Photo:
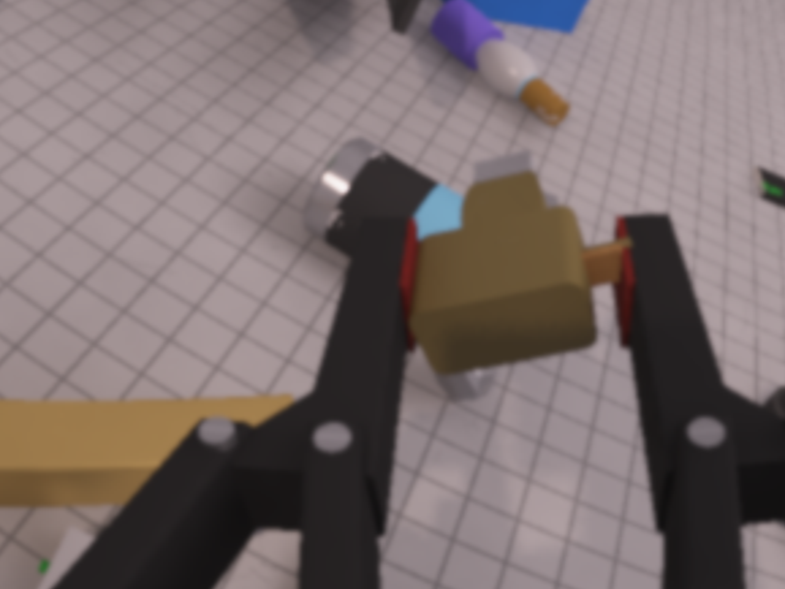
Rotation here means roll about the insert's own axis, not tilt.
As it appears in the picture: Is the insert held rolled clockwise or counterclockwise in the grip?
counterclockwise

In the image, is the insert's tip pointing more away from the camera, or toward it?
away

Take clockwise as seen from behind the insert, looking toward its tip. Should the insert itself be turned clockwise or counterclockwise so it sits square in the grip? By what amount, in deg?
14.9° clockwise

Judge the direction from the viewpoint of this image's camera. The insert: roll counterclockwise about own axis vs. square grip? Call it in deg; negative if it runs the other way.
14.9

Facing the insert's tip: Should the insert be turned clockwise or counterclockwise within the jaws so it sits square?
counterclockwise
